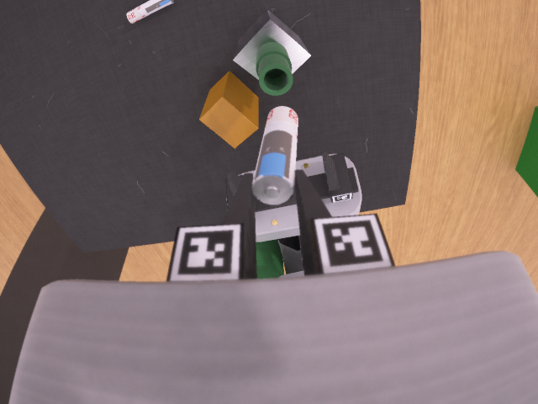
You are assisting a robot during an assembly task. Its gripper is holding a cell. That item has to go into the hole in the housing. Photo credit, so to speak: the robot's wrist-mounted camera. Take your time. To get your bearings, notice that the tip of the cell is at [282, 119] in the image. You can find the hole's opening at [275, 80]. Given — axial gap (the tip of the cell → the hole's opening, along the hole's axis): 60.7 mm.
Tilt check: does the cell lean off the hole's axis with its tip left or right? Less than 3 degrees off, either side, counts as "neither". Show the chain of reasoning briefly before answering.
Tip at [282, 119]
50 mm back along its center line: [272, 190]
If it were straight, that would be at [293, 189]
The difference has a component of 21.0 px left
At about 3.0 px/mm, that's 21.0 / 3.0 = 7.0 mm
Its rear end leans asin(7.0 / 50) = 8° that way, so its tip points right
=> right
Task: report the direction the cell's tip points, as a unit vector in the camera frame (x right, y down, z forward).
[0.11, -0.70, 0.71]
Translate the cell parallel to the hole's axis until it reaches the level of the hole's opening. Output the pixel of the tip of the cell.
[275, 77]
